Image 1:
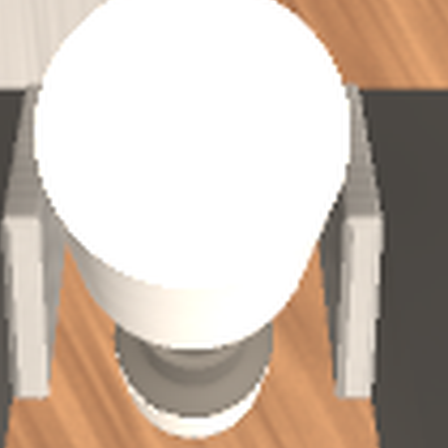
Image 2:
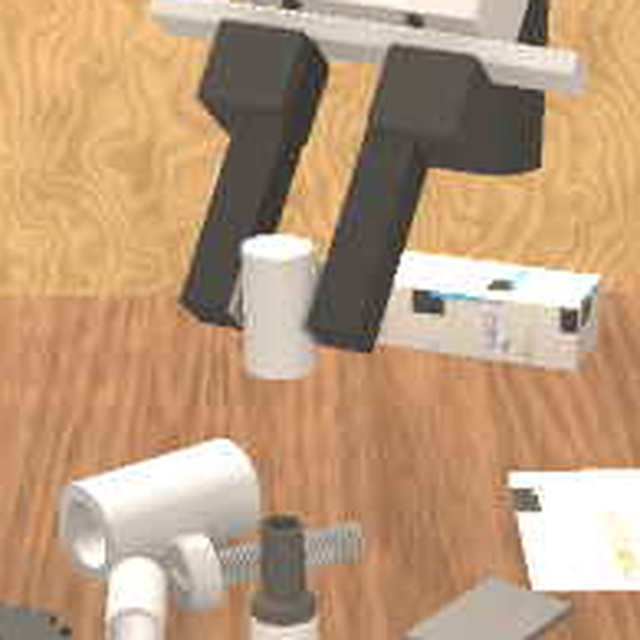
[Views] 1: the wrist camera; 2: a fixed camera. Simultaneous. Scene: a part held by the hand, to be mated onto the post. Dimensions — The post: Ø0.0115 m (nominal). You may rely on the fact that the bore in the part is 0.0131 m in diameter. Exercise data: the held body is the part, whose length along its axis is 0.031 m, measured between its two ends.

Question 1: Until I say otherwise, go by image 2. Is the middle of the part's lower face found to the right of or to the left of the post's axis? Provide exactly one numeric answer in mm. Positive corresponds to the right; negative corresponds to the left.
+0.3
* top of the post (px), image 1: (194, 308)
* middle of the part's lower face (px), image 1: (191, 230)
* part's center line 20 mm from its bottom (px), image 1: (192, 172)
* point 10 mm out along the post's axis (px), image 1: (194, 293)
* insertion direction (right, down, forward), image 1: [0.00, 0.19, 0.98]
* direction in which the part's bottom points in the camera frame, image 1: [0.00, 0.18, 0.98]
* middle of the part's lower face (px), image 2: (279, 367)
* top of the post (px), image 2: (282, 523)
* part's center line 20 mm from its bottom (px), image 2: (278, 290)
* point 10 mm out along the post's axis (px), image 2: (281, 488)
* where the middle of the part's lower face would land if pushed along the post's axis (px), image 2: (283, 523)
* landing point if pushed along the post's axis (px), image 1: (191, 309)

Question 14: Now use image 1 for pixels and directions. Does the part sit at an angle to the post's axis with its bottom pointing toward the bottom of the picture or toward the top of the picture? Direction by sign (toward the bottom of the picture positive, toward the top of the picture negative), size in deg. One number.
0
